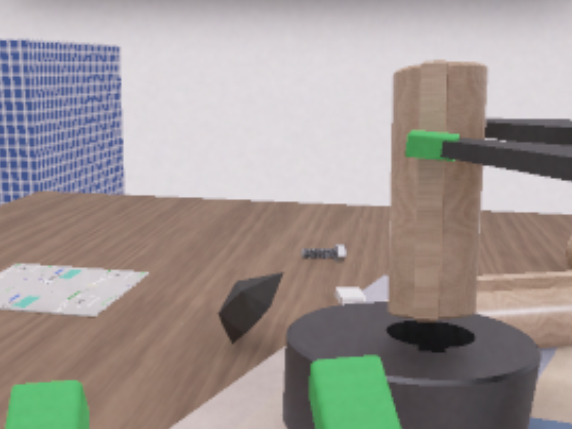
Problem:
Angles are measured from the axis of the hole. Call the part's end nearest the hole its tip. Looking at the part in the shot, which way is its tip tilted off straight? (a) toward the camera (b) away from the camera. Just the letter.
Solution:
a

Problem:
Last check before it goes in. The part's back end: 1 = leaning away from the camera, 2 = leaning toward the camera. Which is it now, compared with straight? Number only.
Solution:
1

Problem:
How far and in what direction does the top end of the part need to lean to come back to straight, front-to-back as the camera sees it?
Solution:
8° toward the camera

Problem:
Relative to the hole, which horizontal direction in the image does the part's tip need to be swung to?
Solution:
Left

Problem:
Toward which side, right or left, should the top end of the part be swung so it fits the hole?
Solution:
right

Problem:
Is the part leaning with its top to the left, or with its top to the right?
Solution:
Top to the left
